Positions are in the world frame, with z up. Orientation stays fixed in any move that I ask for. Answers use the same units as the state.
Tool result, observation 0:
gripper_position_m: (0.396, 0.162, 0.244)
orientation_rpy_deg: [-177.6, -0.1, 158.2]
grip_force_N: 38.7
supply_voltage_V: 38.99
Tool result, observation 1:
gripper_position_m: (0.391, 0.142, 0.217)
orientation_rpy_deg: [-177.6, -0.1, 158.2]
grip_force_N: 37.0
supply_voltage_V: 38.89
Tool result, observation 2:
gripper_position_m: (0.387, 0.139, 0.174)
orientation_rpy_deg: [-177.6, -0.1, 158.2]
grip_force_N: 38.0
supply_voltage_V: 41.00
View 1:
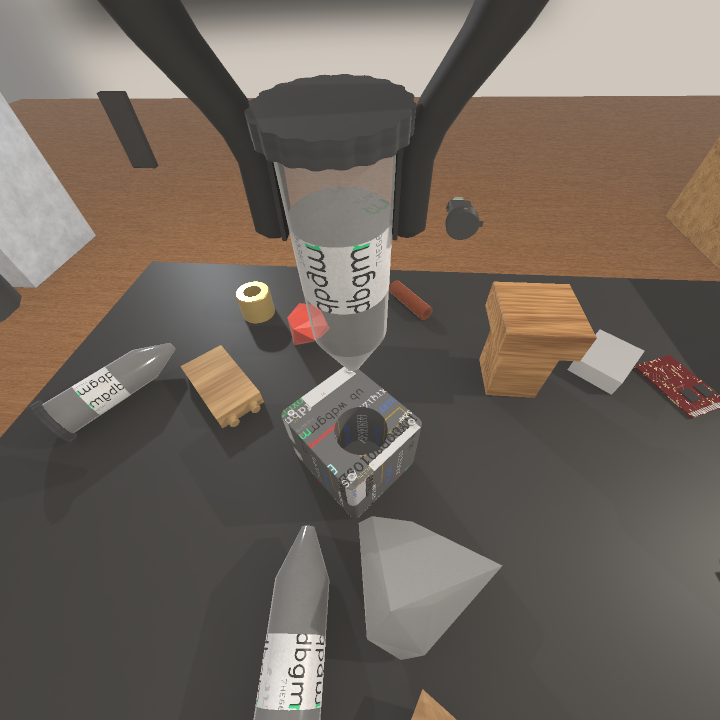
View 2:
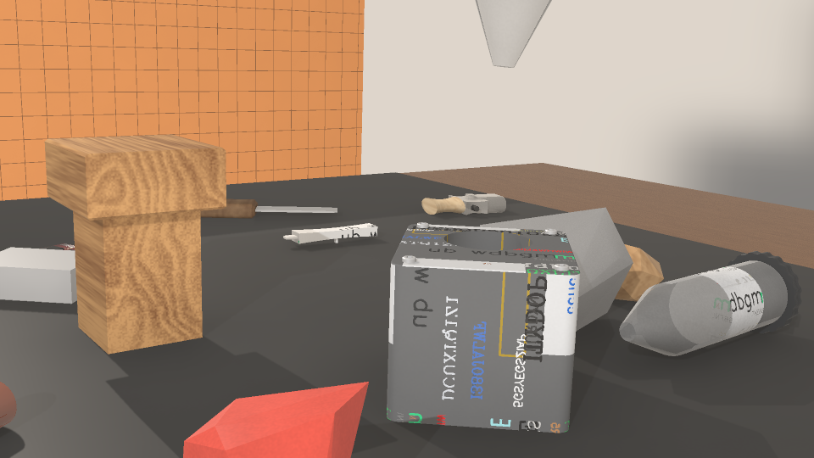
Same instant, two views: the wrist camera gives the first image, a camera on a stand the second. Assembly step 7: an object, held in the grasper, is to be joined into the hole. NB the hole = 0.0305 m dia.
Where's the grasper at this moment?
(0.387, 0.139, 0.174)
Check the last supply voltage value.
41.00 V
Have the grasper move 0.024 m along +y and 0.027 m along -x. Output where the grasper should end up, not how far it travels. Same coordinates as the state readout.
(0.360, 0.163, 0.174)
